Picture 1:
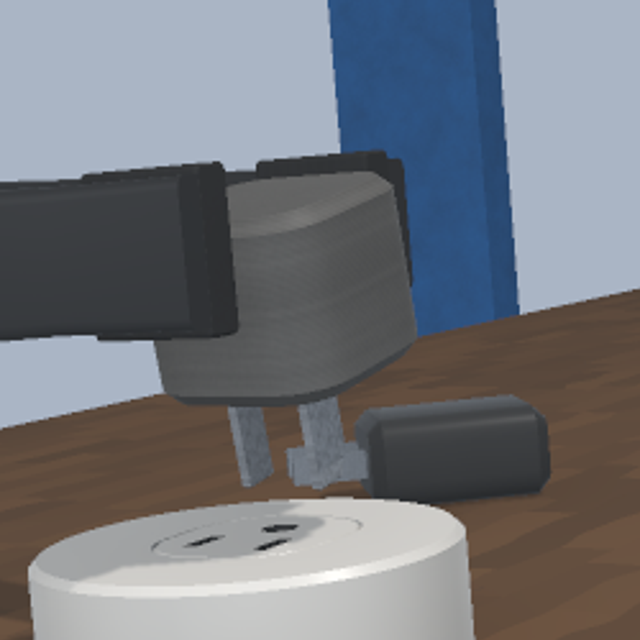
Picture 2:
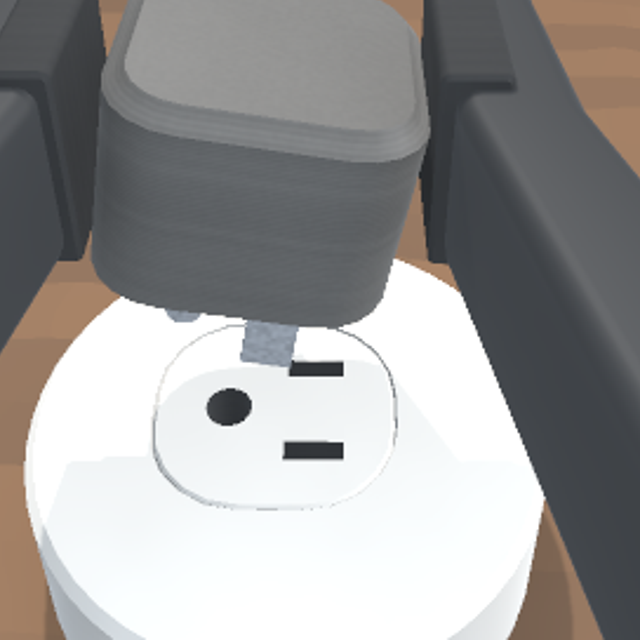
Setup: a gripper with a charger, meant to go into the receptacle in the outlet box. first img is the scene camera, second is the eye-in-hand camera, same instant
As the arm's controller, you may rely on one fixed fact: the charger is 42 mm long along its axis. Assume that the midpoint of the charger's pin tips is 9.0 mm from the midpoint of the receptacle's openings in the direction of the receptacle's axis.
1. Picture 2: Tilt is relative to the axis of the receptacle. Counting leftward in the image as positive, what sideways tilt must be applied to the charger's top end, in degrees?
10°

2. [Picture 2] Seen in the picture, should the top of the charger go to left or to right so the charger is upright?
left

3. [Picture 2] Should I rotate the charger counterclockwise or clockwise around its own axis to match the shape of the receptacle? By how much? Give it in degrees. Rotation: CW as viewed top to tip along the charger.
0 degrees

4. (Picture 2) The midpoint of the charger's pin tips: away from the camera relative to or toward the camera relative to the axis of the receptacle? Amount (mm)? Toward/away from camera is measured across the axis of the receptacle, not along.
7.4 mm away

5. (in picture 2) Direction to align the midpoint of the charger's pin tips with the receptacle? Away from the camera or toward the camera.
Toward

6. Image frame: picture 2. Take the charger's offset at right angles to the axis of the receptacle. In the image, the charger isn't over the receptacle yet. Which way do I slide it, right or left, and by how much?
Right, 5.2 mm

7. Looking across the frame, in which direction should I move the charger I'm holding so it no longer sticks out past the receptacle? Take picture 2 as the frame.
To the right.
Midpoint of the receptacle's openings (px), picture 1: [257, 535]
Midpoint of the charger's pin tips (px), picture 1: [311, 470]
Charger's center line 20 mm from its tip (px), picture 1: [288, 344]
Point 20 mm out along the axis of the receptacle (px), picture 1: [245, 405]
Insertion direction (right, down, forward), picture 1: [0.09, 0.99, 0.10]
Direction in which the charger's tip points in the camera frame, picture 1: [0.17, 0.96, 0.24]
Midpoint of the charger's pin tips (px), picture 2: [228, 318]
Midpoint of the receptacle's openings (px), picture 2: [274, 407]
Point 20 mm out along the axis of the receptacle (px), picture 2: [269, 296]
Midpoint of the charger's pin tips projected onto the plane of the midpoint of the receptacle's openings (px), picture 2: [232, 365]
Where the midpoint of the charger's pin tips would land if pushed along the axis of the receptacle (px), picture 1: [316, 529]

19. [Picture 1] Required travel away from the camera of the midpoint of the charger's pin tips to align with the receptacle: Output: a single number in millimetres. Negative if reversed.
-1.0

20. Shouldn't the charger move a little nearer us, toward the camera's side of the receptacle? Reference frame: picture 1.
Yes
